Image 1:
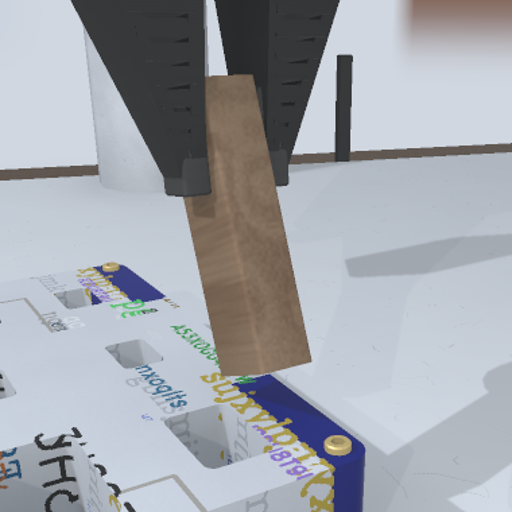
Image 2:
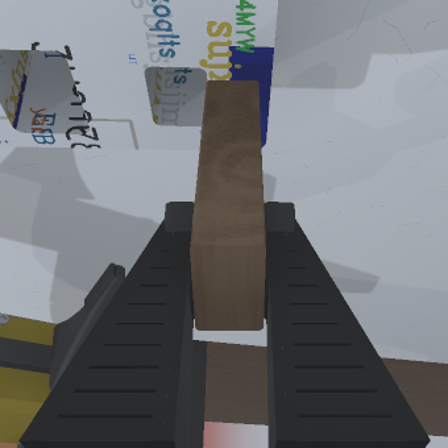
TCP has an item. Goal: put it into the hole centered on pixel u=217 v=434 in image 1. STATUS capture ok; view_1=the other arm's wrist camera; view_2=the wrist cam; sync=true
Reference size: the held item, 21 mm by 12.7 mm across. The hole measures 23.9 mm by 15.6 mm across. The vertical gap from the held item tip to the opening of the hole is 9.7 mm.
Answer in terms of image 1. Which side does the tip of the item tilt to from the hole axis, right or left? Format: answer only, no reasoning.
right
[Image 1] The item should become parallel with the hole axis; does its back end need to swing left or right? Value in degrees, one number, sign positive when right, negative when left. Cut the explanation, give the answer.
10
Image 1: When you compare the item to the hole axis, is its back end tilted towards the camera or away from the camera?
away
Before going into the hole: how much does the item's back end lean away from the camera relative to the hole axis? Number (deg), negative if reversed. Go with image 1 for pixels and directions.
21
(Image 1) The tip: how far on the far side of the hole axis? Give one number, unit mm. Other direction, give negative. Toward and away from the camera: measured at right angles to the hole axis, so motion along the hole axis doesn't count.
11
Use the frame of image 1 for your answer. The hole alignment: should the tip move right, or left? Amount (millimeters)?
left, 11 mm
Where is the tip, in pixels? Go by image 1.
[265, 369]
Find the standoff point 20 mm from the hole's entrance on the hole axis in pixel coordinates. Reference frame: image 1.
[213, 347]
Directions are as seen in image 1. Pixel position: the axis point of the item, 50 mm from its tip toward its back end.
[217, 143]
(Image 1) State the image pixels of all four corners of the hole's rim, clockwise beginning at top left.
[160, 419], [224, 402], [277, 449], [208, 471]
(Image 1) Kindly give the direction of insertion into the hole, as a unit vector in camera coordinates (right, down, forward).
[0.00, 0.91, 0.41]
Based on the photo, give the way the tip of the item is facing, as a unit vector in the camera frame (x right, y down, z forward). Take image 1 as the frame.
[0.20, 0.98, 0.06]
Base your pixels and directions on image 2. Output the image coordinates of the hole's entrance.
[178, 98]
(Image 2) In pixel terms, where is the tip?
[232, 119]
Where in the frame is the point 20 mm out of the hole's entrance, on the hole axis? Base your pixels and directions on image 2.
[173, 162]
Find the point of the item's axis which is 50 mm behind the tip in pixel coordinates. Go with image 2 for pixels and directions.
[229, 249]
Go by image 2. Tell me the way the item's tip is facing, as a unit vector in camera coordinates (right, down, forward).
[0.00, -0.64, 0.76]
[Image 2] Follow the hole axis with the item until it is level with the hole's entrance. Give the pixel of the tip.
[233, 88]
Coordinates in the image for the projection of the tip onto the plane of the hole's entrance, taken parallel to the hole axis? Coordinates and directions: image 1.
[265, 408]
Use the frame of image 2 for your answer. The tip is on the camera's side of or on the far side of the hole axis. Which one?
camera's side
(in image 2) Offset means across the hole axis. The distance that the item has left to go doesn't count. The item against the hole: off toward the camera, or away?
toward the camera
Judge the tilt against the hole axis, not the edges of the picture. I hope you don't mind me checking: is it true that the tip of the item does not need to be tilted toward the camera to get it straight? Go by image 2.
No
